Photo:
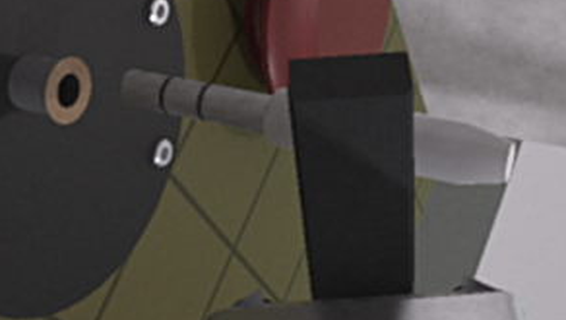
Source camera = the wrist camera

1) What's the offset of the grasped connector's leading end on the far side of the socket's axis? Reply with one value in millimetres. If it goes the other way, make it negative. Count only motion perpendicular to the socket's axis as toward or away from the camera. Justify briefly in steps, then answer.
Tip at (126, 86), socket at (68, 90)
Gap along the axis ≈ 10.7 mm
Pushed straight in, it lands at (81, 77)
Its miss has a component of 10.6 px farther from the camera
Scale that way ≈ 3.5 px/mm
Offset = 10.6 / 3.5 = 3.0 mm
So: 3.0

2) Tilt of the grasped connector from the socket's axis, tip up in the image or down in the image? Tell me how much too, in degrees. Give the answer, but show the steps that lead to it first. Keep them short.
Tip at (126, 86)
50 mm back along its center line: (393, 139)
If it were straight, that would be at (388, 135)
The difference has a component of 2.9 px down in the image
At about 6.54 px/mm, that's 2.9 / 6.54 = 0.4 mm
Its tail end leans asin(0.4 / 50) = 0° that way
So: 0 degrees

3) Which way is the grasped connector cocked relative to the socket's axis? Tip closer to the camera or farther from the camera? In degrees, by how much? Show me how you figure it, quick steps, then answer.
Tip at (126, 86)
50 mm back along its center line: (393, 139)
If it were straight, that would be at (388, 135)
The difference has a component of 6.3 px farther from the camera
At about 2.14 px/mm, that's 6.3 / 2.14 = 2.9 mm
Its tail end leans asin(2.9 / 50) = 3° that way, so its tip points closer to the camera
So: closer, 3 degrees
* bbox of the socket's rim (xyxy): [56, 73, 80, 108]
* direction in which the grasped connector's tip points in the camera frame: [-0.91, -0.17, 0.37]
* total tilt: 3 degrees
